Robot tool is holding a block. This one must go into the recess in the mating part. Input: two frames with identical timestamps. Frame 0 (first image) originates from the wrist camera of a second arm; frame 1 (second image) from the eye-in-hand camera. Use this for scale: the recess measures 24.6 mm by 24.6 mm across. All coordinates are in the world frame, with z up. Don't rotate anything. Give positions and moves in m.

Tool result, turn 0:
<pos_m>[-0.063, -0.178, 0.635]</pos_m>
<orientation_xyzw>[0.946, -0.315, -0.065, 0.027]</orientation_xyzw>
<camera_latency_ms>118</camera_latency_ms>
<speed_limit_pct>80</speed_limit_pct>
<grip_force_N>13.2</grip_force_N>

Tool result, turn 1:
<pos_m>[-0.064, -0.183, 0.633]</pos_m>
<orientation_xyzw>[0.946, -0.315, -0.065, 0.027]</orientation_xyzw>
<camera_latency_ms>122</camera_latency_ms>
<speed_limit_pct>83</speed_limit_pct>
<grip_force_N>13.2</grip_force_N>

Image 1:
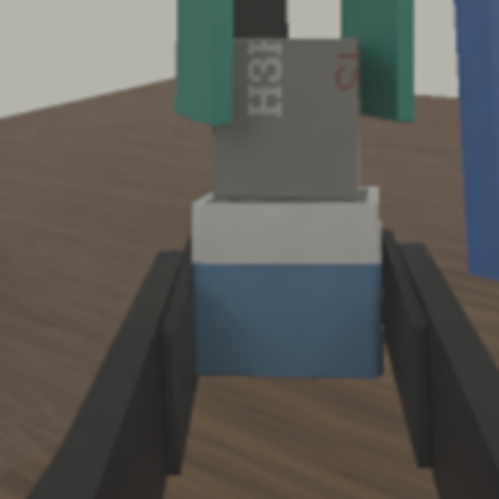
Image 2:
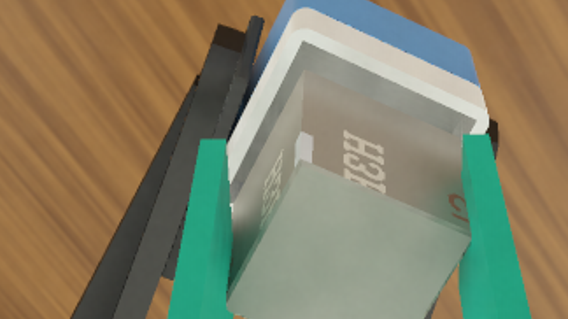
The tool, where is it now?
[-0.064, -0.183, 0.633]
